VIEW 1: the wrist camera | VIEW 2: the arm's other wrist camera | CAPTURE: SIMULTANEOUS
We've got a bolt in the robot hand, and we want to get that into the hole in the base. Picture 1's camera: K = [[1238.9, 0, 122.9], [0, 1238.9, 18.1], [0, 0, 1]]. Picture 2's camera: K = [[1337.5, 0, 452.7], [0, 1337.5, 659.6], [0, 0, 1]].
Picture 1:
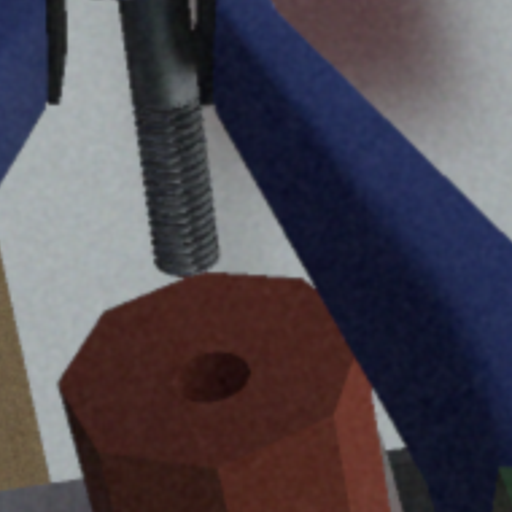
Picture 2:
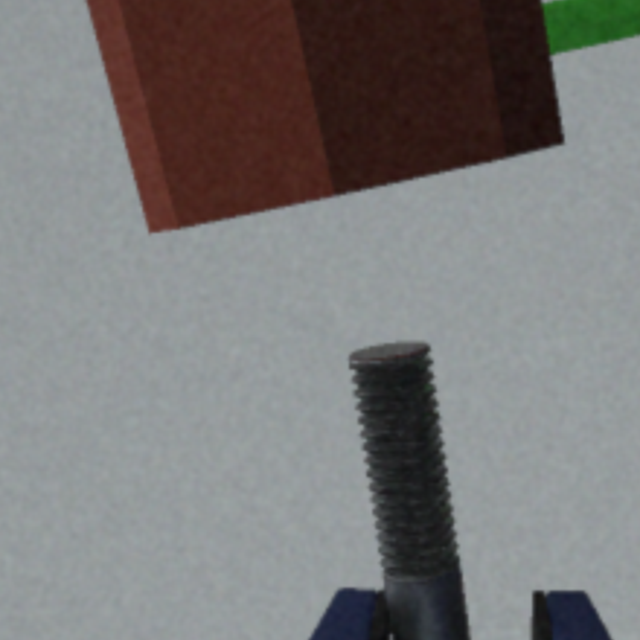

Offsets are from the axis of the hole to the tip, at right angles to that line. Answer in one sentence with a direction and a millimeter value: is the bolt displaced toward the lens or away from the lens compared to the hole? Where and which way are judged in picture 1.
It is displaced 4 mm away from the lens.

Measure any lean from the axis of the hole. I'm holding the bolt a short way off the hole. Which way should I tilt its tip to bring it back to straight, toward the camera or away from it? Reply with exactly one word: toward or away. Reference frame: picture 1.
away

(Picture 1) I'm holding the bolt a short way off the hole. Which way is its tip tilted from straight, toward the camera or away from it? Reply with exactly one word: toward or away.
toward

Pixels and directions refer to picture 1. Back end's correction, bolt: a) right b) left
b

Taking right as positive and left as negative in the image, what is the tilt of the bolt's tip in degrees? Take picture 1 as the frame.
-4°

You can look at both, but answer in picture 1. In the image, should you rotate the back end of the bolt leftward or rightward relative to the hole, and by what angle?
Leftward, 4°
